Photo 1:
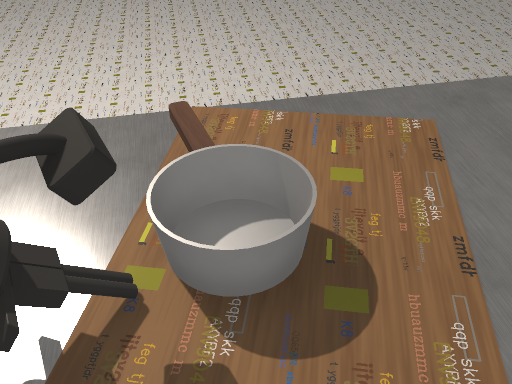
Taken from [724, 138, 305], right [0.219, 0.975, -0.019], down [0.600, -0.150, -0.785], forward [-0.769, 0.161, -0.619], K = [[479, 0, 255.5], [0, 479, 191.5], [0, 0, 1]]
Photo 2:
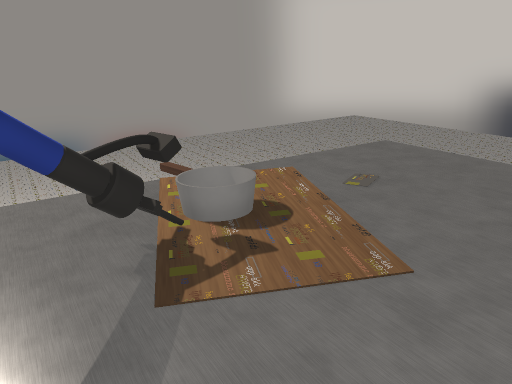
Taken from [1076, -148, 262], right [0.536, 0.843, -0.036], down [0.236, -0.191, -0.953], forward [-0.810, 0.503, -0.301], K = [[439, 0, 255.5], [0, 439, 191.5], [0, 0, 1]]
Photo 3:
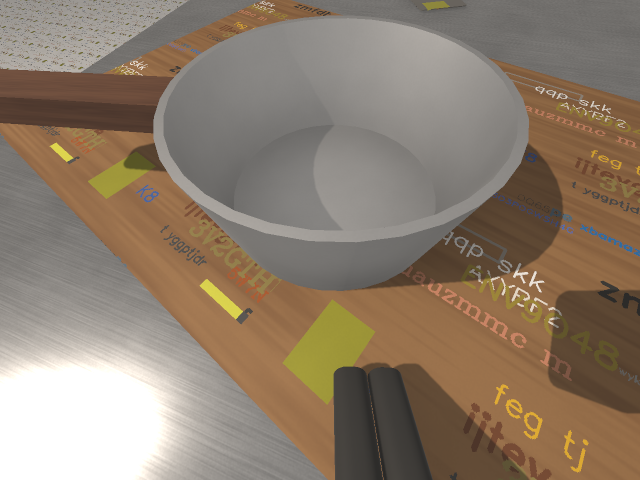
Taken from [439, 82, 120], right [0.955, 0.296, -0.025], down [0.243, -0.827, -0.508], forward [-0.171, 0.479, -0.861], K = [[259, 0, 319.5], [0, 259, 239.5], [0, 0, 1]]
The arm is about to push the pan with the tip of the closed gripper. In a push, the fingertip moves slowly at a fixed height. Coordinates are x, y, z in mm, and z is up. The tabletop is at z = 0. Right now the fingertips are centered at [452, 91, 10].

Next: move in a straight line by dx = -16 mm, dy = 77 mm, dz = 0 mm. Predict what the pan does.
It slides, and turns counterclockwise by about 10° (seen from above).
